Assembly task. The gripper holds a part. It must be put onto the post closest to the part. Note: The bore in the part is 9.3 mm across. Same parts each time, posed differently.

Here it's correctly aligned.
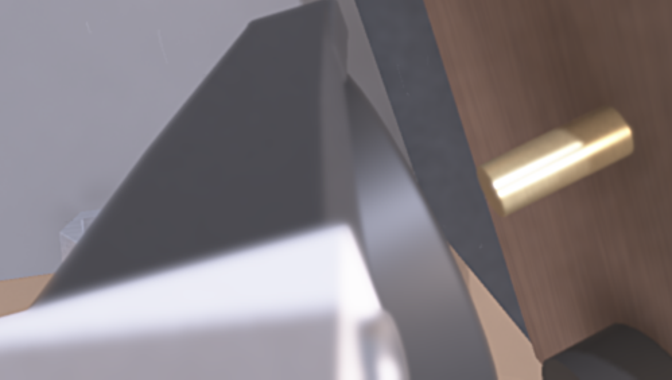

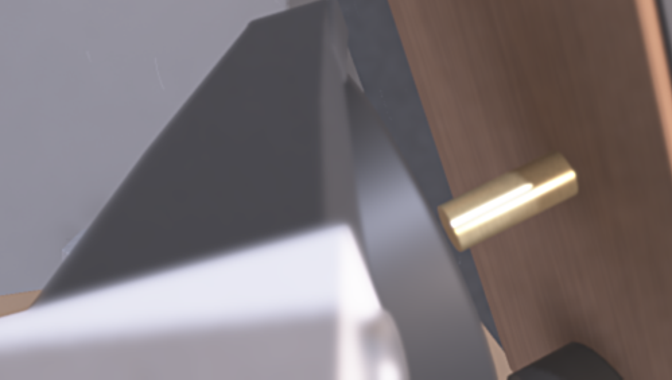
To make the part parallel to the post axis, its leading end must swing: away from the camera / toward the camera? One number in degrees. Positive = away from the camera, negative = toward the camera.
0
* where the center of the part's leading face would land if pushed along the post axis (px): (463, 204)

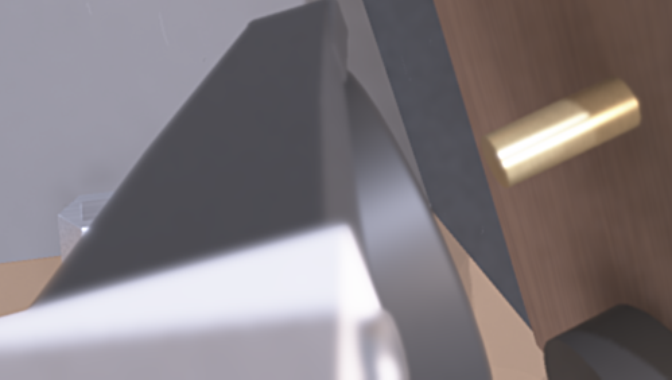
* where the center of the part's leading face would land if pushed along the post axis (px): (501, 188)
